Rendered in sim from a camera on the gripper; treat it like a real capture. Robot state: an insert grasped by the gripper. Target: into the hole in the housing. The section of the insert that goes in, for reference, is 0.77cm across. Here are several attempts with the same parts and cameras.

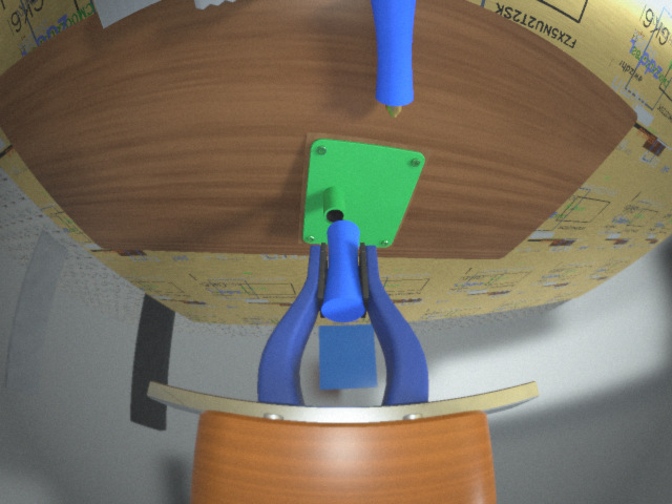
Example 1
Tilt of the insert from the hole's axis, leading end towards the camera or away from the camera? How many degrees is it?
Away, 7 deg

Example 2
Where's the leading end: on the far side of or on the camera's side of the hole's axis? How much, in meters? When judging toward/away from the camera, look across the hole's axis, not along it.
Far side, 0.002 m

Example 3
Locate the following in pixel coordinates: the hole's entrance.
[335, 216]

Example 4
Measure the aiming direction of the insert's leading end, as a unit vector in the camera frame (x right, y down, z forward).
[0.00, -0.67, 0.74]

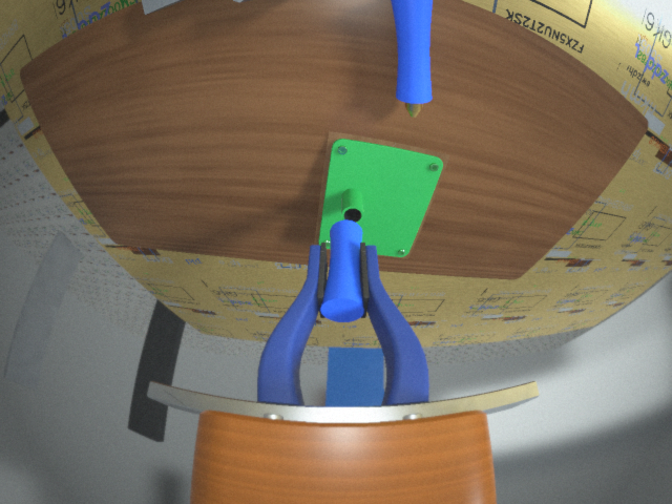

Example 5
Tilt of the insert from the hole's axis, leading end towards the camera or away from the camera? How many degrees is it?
0 deg

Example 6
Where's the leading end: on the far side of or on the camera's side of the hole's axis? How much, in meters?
Far side, 0.002 m

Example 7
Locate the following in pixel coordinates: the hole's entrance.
[352, 215]

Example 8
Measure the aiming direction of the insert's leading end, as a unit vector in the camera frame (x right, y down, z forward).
[0.04, -0.68, 0.73]

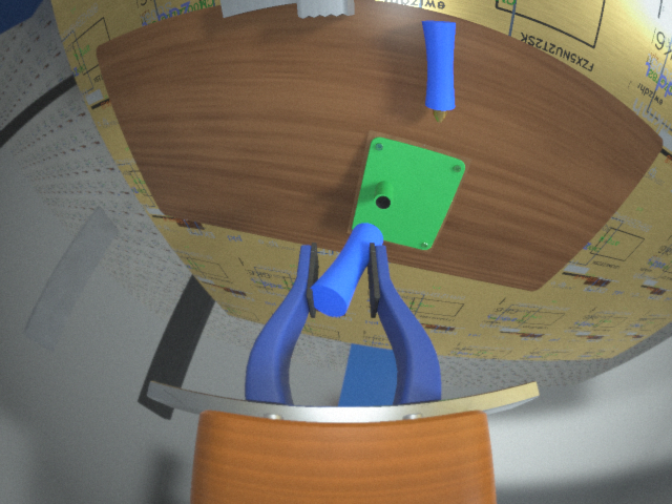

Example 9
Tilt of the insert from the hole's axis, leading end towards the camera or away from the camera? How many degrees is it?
Away, 3 deg

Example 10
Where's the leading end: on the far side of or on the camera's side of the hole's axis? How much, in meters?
0.000 m

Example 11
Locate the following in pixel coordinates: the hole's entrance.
[383, 202]

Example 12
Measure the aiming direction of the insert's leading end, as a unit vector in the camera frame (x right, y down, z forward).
[0.39, -0.56, 0.73]

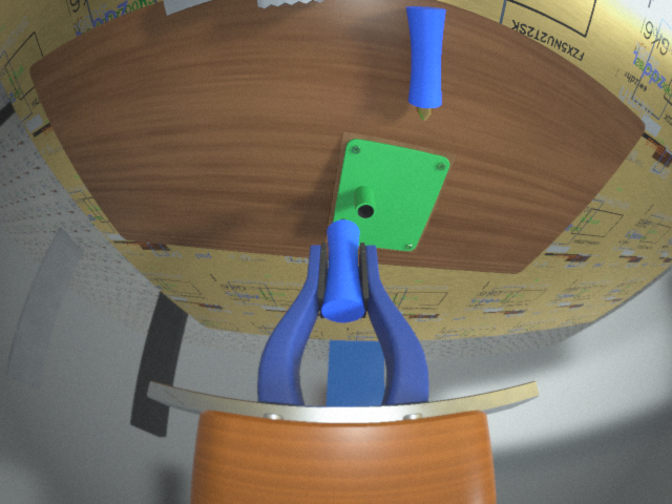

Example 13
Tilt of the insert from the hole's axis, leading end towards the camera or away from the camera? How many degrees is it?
0 deg

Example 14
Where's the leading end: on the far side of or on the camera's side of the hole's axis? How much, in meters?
Camera's side, 0.002 m

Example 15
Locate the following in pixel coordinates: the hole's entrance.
[365, 211]

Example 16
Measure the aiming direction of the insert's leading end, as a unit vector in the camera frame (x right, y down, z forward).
[0.00, -0.69, 0.73]

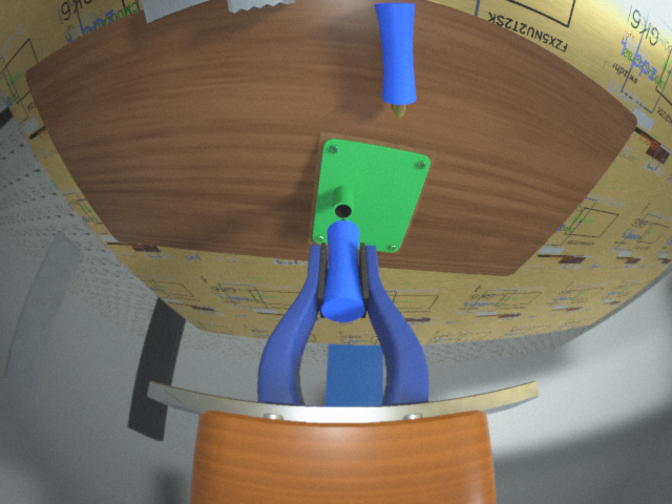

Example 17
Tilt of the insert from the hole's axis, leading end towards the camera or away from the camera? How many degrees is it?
0 deg

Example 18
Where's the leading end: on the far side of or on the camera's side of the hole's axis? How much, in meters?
0.000 m

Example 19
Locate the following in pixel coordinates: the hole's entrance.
[343, 211]

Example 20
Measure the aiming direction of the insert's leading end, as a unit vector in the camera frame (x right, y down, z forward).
[0.00, -0.67, 0.74]

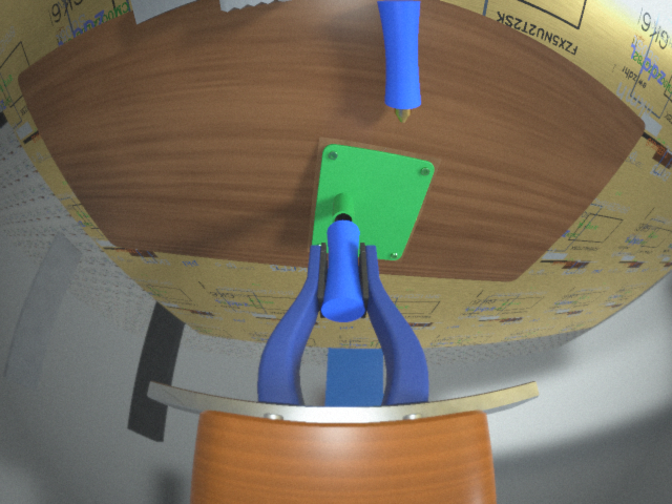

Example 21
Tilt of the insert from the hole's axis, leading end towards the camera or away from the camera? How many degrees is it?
0 deg

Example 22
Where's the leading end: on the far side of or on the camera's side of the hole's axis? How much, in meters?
0.000 m

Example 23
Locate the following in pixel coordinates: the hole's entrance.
[343, 220]

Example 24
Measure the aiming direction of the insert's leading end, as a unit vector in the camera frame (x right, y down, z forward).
[0.00, -0.67, 0.74]

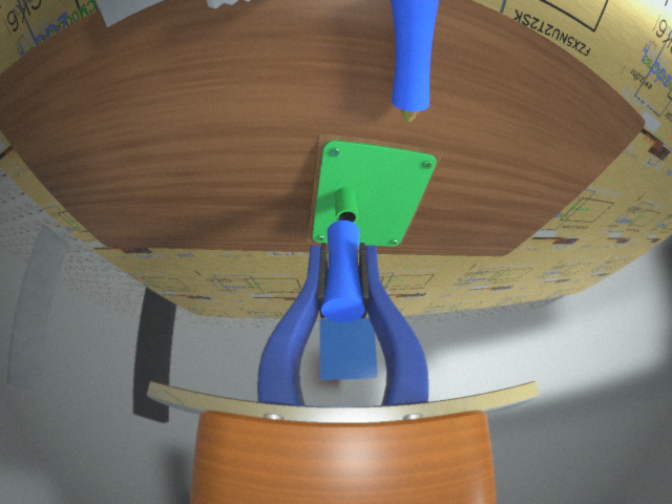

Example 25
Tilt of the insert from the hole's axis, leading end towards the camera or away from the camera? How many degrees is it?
Away, 9 deg

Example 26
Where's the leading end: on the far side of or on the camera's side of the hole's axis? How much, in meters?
Far side, 0.001 m

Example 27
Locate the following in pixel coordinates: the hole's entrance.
[347, 217]

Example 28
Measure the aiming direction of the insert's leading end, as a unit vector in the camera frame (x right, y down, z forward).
[0.00, -0.67, 0.74]

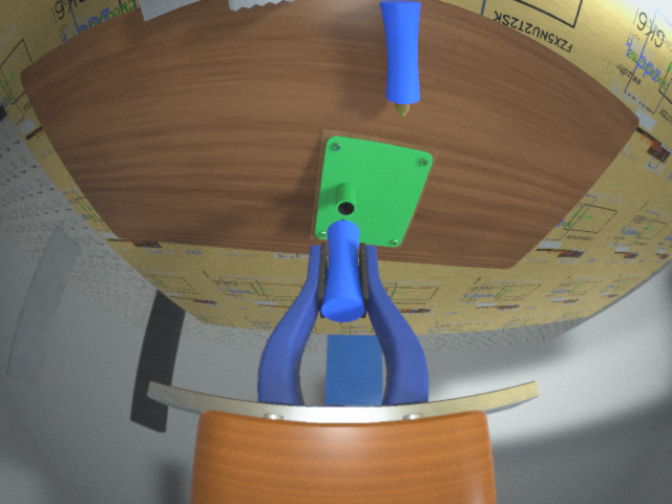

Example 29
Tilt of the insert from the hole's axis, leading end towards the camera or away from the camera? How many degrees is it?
Away, 3 deg

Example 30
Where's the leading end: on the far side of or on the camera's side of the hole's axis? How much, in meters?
0.000 m

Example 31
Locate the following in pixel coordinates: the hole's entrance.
[346, 208]

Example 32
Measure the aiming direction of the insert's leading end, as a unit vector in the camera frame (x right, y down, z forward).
[0.00, -0.67, 0.74]
